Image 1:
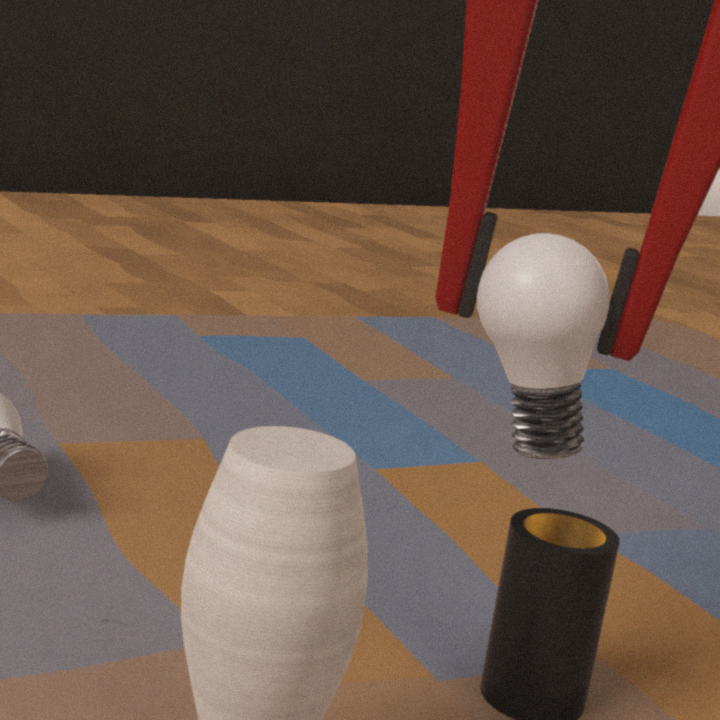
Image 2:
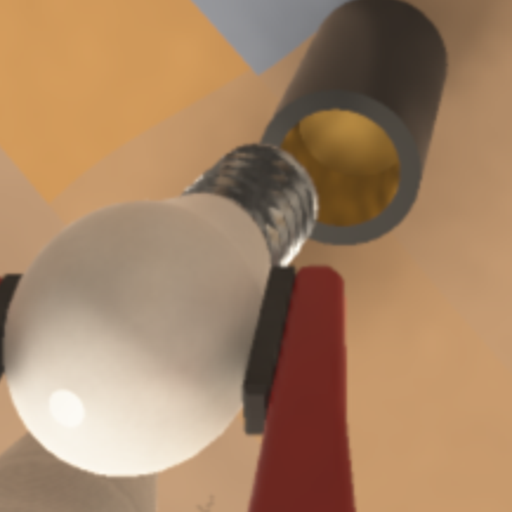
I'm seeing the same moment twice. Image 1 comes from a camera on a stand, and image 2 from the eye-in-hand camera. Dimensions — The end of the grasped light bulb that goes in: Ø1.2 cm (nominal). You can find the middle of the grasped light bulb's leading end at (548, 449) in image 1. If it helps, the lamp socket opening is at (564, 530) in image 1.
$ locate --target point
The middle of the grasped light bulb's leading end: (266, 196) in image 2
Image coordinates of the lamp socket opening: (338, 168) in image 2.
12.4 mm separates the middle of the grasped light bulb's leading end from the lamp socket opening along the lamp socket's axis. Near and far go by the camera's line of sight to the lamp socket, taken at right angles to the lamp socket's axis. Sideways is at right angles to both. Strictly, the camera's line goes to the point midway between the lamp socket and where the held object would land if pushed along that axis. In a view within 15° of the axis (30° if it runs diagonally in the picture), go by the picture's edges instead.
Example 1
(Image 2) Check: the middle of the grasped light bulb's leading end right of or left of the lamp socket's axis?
Left

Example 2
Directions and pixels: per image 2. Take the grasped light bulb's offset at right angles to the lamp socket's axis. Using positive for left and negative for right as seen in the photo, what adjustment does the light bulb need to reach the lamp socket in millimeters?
-6 mm

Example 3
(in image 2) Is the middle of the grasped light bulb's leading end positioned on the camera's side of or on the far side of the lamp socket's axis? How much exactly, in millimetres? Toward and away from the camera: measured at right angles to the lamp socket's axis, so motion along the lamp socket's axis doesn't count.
1 mm to the camera's side

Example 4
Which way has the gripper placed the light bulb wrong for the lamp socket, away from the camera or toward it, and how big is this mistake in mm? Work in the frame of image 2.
Toward the camera, 1 mm.

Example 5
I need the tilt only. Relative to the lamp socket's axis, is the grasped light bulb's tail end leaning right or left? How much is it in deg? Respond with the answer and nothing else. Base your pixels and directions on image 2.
11° left

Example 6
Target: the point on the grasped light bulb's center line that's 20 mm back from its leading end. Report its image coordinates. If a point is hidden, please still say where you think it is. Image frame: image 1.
(544, 331)

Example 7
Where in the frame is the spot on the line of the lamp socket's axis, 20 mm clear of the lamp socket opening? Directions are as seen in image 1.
(587, 416)

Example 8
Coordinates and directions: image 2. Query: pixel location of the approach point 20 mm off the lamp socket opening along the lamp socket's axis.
(302, 263)

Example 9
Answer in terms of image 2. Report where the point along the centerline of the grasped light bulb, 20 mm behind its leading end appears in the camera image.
(168, 300)

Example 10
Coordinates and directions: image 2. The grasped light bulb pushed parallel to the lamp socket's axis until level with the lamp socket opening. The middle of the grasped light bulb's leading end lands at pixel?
(291, 142)

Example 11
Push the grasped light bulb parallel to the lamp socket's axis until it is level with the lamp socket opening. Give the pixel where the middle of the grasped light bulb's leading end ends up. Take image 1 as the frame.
(535, 517)

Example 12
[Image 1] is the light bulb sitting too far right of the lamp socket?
no

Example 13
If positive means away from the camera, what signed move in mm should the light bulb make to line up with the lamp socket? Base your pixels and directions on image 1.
-3 mm

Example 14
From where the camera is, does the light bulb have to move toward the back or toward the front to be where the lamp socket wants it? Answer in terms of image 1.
front
